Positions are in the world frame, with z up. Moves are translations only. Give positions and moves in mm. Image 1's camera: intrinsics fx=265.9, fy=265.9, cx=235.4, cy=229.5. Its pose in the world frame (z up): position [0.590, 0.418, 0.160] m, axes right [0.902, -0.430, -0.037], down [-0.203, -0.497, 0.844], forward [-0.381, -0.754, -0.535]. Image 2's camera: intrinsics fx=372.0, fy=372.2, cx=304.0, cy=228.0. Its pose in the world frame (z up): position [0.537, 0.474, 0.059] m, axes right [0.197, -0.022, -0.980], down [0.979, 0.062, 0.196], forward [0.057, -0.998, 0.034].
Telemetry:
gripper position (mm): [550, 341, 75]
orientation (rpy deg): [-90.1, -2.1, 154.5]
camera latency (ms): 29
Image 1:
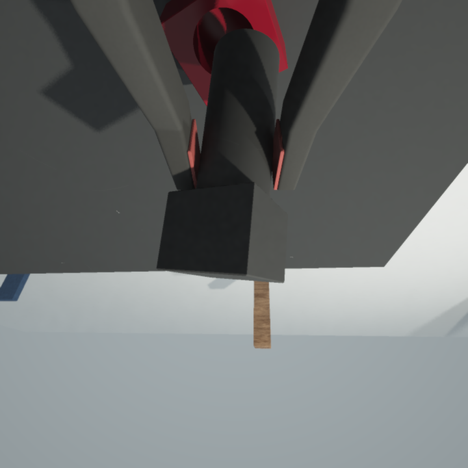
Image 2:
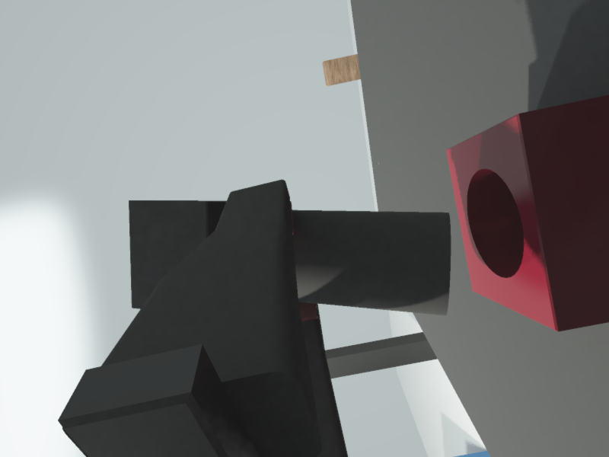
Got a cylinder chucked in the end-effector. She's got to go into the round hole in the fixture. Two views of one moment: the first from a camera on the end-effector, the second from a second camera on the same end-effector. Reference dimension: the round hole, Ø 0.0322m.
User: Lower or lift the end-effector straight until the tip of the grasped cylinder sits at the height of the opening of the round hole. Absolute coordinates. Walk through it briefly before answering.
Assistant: Now at [550, 341, 75]
Move by [0, 0, -13]
x: 550 + 0 = 550
y: 341 + 0 = 341
z: 75 - 13 = 62
=> [550, 341, 62]
